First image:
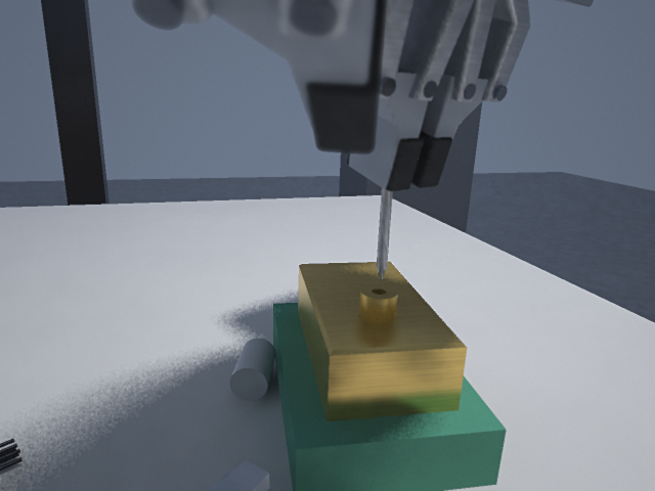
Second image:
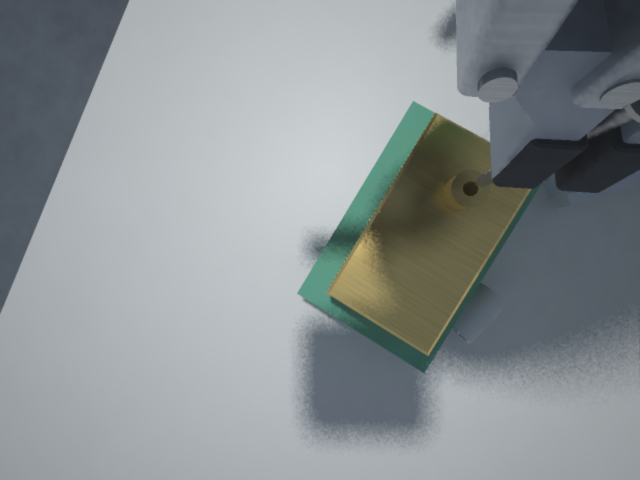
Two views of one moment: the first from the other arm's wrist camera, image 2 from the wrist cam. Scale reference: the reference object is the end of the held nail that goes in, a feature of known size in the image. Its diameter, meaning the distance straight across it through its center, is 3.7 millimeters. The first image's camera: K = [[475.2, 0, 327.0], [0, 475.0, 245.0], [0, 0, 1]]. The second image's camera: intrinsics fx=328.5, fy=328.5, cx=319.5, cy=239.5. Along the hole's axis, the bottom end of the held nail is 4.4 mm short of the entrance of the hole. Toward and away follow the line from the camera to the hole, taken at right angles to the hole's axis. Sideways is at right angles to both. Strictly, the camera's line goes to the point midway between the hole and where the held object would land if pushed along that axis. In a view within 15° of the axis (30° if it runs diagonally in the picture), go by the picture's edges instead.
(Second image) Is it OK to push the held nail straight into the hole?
Yes. It's lined up and straight, so slide it straight in.
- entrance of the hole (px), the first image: (379, 291)
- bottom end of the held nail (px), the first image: (380, 280)
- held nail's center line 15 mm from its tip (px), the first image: (383, 239)
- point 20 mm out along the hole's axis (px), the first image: (382, 237)
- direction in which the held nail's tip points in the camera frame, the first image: [-0.03, 0.95, 0.30]
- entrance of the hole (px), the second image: (470, 188)
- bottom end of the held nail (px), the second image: (476, 184)
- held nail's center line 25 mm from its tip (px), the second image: (513, 165)
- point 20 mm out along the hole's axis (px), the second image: (496, 176)
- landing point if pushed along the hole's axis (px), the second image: (471, 186)
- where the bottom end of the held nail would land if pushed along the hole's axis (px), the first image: (379, 292)
